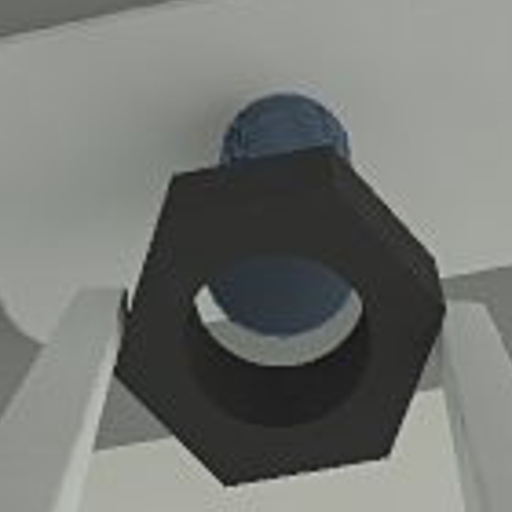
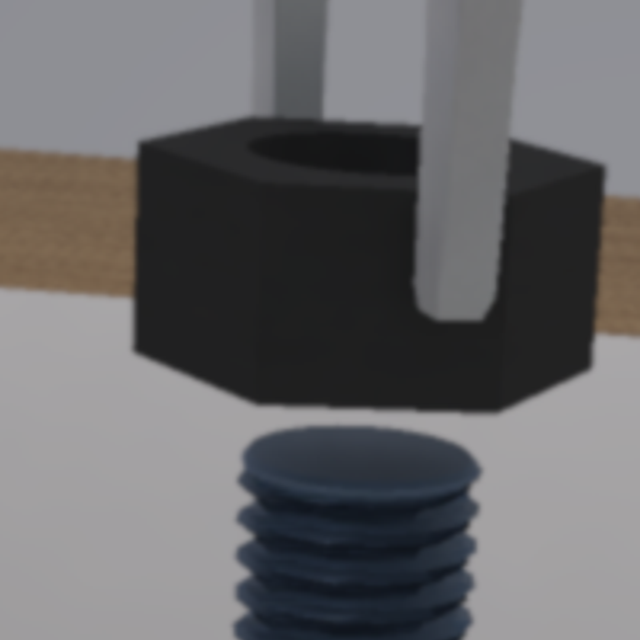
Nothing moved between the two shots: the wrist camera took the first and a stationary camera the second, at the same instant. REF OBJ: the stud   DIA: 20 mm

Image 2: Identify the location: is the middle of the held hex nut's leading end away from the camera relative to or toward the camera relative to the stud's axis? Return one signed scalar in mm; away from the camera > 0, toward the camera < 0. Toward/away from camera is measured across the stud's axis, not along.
-0.1
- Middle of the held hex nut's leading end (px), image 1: x=279, y=287
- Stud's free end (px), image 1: x=281, y=266
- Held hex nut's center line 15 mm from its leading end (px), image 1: x=277, y=335
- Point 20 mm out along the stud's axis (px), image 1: x=278, y=327
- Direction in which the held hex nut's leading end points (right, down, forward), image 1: [0.01, -0.36, 0.93]
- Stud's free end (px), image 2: x=361, y=452
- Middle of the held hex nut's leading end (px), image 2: x=364, y=363
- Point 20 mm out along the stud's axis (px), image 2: x=372, y=208
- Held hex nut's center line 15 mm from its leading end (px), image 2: x=373, y=178
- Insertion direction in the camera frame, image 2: [-0.08, 0.95, 0.29]
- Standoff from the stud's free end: 7.4 mm
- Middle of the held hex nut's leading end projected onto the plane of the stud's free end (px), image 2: x=360, y=452
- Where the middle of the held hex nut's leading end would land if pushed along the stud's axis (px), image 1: x=280, y=265
